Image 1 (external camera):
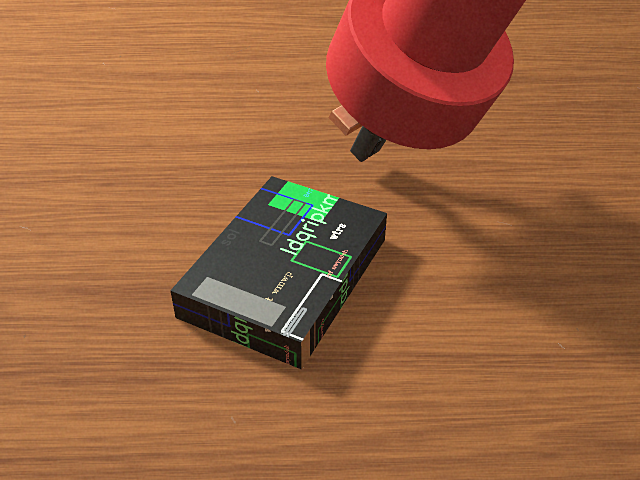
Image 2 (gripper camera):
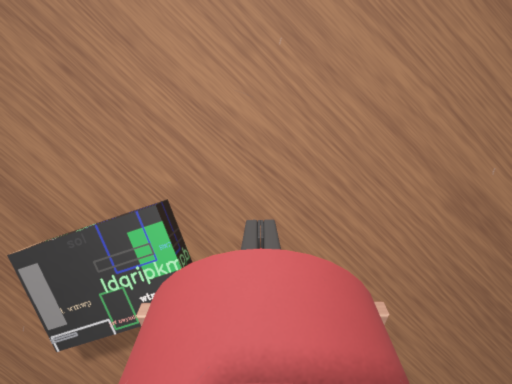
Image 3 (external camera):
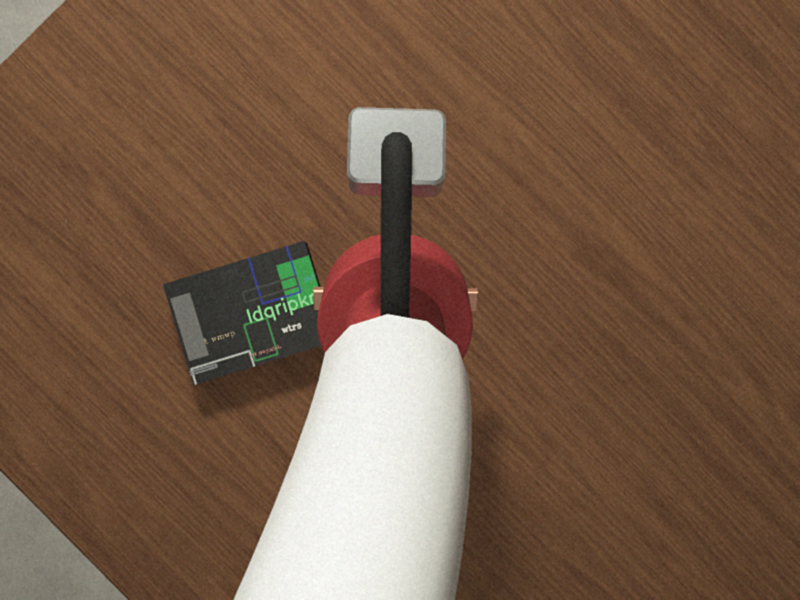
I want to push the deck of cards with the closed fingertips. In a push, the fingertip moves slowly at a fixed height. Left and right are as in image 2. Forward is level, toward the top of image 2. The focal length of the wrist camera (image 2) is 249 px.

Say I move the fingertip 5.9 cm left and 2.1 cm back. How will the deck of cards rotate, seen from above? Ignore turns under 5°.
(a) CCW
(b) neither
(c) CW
b

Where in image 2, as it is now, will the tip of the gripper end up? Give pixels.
(162, 259)

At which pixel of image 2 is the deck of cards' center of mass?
(112, 274)

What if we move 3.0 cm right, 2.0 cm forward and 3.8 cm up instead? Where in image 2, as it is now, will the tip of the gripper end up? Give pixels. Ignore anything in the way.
(333, 207)
